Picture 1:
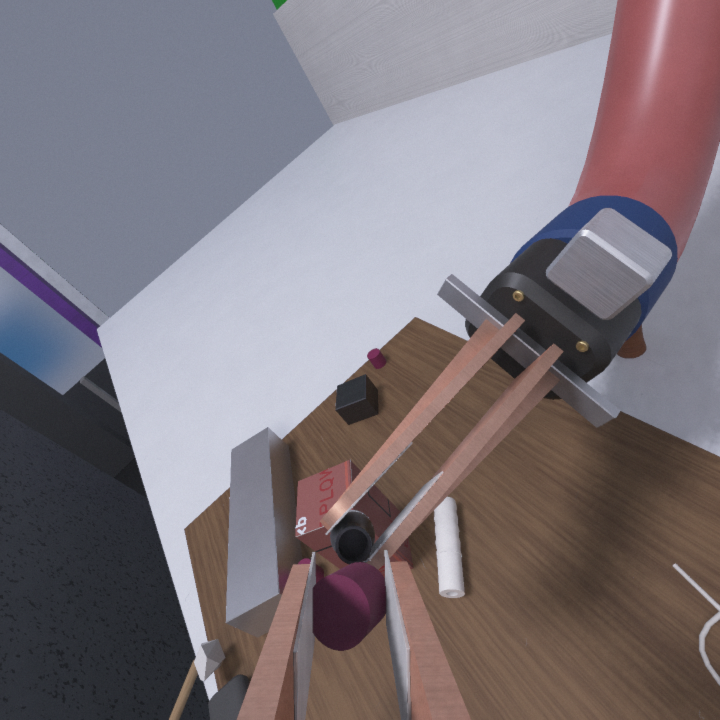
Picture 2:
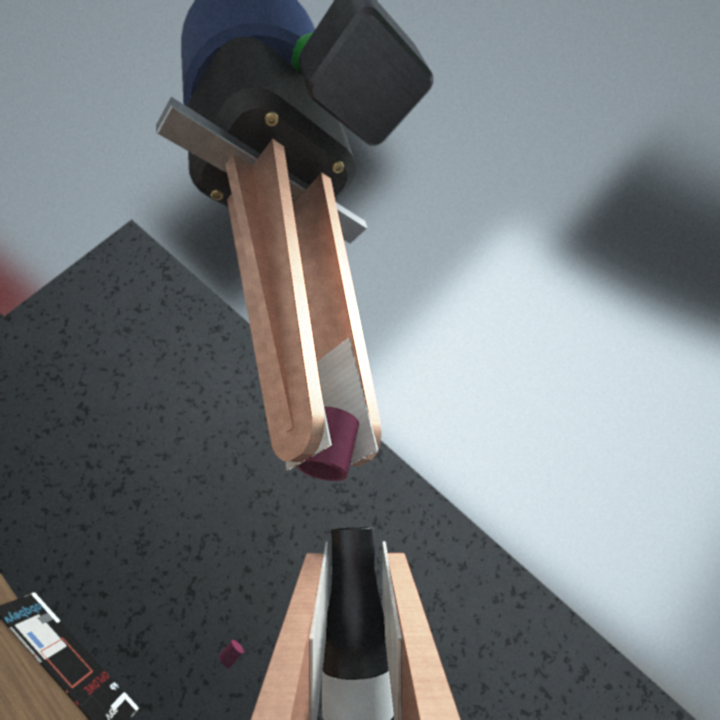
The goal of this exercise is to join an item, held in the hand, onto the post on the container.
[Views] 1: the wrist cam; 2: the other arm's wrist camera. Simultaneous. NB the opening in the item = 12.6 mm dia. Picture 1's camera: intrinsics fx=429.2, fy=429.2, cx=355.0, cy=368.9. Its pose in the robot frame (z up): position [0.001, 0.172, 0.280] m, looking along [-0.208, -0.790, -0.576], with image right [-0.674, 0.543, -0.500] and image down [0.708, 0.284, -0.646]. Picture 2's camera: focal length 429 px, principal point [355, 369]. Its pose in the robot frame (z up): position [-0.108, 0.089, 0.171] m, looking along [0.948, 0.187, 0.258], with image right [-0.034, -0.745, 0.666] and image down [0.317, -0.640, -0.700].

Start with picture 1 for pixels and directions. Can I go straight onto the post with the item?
No. Swing the item's back end 20.6° right, pivoting on its leading end. Shift the item 2.0 mm left and 10.1 mm up in the image. Then slide it straight on.
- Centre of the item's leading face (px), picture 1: [361, 593]
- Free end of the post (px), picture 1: [353, 545]
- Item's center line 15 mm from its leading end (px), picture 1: [340, 609]
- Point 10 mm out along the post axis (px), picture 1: [353, 549]
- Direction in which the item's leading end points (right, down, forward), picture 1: [0.34, 0.24, 0.91]
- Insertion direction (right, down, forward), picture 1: [-0.01, 0.27, 0.96]
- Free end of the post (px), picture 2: [352, 528]
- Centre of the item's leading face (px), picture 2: [321, 470]
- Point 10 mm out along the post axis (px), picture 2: [351, 488]
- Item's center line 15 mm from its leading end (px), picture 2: [333, 424]
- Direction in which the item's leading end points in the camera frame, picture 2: [-0.21, 0.81, -0.54]
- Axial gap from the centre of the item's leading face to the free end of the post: 15.4 mm
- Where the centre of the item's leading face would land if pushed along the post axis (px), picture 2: [321, 528]
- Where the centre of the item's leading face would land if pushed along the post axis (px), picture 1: [360, 581]
